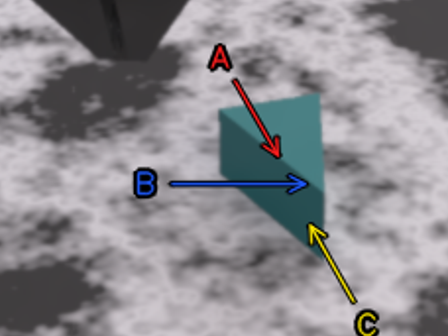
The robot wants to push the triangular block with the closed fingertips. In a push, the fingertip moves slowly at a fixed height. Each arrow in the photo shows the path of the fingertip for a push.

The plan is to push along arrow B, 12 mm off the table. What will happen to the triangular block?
It slides, and turns counterclockwise by about 40° (seen from above).
